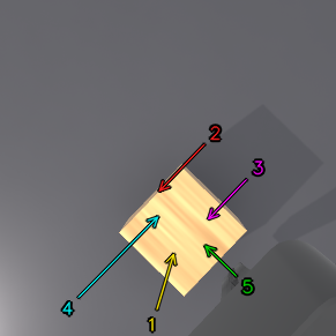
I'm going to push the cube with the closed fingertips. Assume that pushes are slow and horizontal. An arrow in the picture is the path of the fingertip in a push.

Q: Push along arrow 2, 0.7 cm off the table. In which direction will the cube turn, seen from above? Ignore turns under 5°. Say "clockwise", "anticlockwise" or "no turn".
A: anticlockwise
